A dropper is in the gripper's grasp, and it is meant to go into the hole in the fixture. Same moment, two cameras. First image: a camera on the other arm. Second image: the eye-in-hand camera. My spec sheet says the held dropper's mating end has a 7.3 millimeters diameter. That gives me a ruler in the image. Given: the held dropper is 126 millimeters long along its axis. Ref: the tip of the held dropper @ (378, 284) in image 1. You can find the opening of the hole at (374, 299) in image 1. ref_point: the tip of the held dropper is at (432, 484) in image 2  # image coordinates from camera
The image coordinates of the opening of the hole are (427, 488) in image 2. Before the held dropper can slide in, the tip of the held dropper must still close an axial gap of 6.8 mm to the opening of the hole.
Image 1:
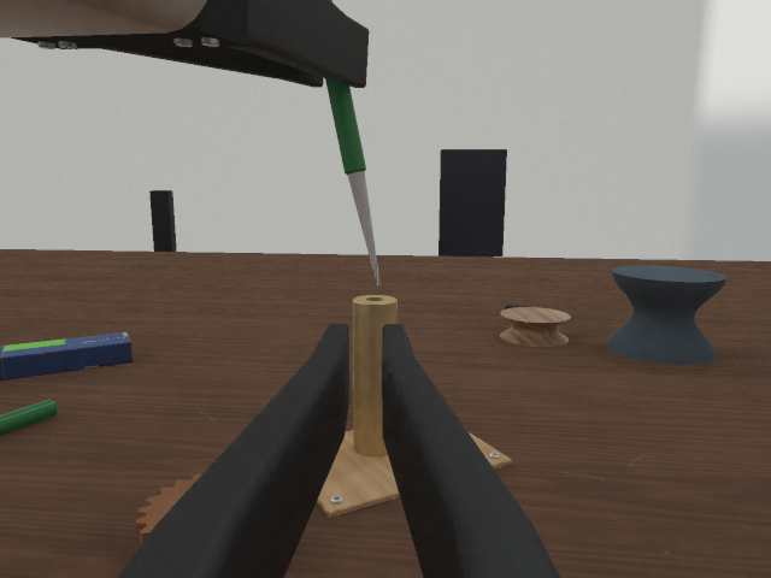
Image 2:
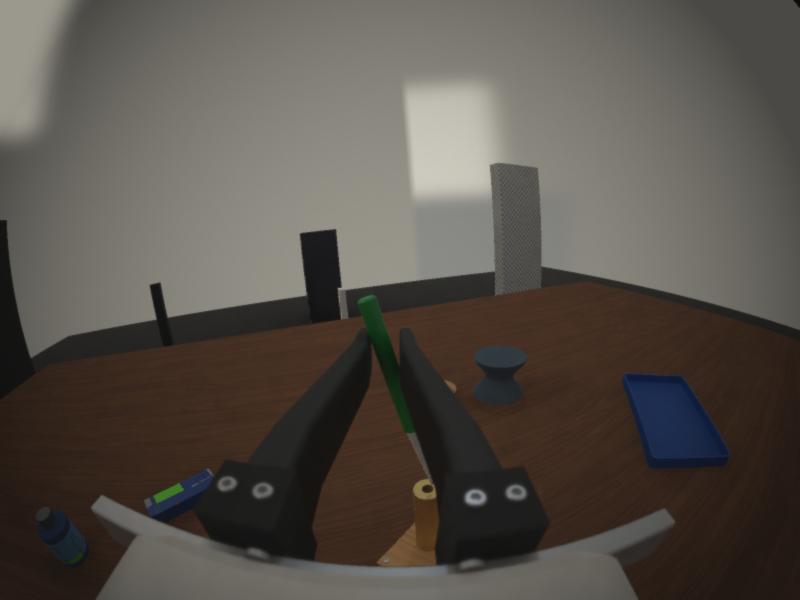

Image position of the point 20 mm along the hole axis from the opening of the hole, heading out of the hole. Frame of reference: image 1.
(374, 252)
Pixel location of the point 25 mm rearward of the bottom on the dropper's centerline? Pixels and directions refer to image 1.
(366, 226)
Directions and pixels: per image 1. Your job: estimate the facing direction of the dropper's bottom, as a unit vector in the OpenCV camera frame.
[0.20, 0.98, 0.08]
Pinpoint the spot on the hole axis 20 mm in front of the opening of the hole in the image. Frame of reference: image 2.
(427, 468)
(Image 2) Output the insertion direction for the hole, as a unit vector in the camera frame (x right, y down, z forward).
[0.07, 0.96, 0.26]
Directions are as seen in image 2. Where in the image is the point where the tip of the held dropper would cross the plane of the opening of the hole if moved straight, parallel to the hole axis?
(432, 490)
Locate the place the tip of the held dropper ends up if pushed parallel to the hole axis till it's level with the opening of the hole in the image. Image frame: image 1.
(378, 300)
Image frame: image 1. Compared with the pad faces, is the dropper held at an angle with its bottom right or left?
right
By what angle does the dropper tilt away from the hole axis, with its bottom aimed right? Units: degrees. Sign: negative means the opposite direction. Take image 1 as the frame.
11
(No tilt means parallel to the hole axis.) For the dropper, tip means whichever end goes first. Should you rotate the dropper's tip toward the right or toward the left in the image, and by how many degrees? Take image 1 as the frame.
Toward the left, 11°
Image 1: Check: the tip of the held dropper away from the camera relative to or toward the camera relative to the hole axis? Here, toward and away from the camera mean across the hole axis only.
toward
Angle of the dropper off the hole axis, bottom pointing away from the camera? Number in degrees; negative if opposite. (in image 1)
-6
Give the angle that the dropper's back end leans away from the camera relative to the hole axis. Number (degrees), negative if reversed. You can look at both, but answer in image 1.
6
